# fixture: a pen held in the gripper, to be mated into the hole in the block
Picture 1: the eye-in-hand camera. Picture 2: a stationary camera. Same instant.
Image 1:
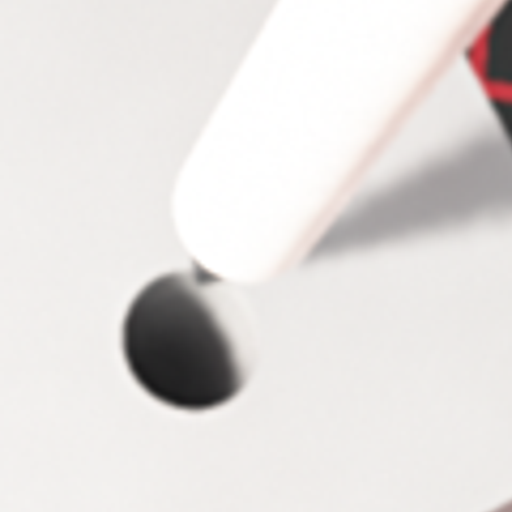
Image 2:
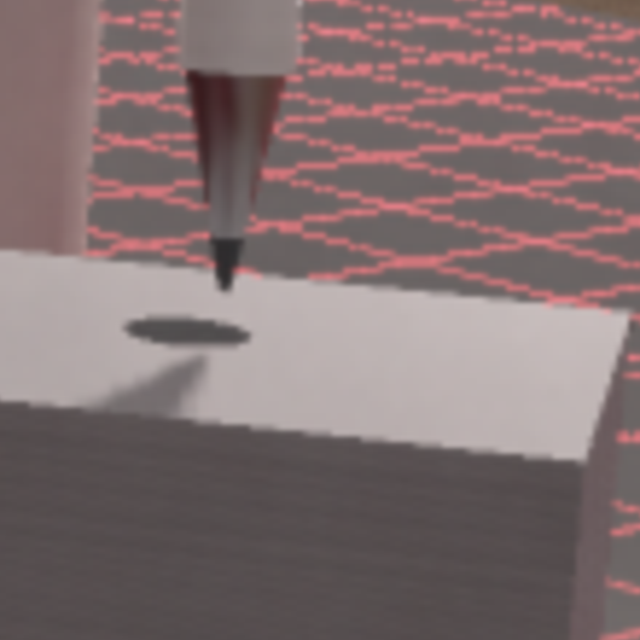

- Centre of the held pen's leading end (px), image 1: x=201, y=278
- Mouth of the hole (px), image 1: x=191, y=340
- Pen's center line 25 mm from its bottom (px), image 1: x=261, y=189
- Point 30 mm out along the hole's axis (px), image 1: x=277, y=222
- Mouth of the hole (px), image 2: x=187, y=332
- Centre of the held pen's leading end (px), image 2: x=224, y=291
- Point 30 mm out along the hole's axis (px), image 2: x=210, y=9
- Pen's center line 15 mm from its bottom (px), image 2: x=233, y=128
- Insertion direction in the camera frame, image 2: [-0.06, 0.98, 0.20]
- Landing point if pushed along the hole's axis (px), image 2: x=220, y=340
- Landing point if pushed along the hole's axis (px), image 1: x=189, y=295
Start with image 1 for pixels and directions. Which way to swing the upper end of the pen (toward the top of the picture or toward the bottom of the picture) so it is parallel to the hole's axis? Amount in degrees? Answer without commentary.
Up, 3°
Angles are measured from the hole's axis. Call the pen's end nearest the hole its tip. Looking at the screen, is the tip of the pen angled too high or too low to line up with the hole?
Too high
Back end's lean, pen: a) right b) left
b
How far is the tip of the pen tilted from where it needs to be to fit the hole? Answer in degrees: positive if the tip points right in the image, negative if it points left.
+2°
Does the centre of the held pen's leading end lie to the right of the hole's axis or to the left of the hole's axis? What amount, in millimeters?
Left, 0.1 mm
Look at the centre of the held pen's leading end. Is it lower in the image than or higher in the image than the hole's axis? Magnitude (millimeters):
Higher, 3.8 mm
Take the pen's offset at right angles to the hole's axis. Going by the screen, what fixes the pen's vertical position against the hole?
Bring it lower
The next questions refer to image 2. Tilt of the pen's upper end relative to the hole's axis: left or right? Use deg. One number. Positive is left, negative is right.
1
